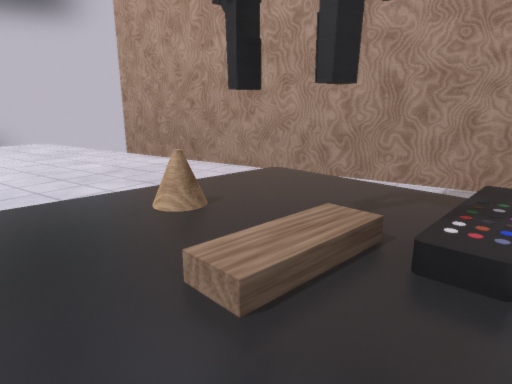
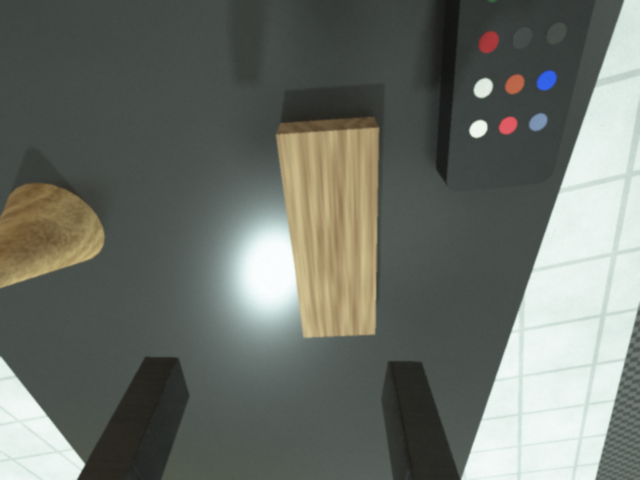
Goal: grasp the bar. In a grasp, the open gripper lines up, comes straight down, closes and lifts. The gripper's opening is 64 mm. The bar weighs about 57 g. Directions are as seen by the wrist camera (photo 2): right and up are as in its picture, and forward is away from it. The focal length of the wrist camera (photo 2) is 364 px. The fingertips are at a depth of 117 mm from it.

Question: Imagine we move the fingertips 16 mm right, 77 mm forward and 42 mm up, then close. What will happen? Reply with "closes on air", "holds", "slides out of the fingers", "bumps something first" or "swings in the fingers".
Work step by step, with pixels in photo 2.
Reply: Open fingertips: (267, 243) and (388, 245)
Their height above the table: 10 mm
Way in: clear.
The fingers overlap it by 8 mm from their tips.
Width at the pads: 44 mm
Once gripped, the pads press on it head-on.
Weight: about 57 g
Center of mass: (333, 242), 0 mm horizontally from the middle of where it's gripped
The pads can hold that.
Answer: holds

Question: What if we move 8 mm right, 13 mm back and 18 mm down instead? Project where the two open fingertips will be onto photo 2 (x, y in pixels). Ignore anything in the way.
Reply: (196, 456) and (420, 460)

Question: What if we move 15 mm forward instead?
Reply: (200, 361) and (376, 364)

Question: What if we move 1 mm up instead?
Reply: (184, 373) and (384, 377)

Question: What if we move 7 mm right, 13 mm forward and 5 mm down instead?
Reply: (218, 377) and (398, 380)

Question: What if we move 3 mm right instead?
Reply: (193, 377) and (393, 380)

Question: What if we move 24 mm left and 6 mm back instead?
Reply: (97, 384) and (308, 388)

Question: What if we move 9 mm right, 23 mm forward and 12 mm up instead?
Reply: (230, 324) and (397, 326)
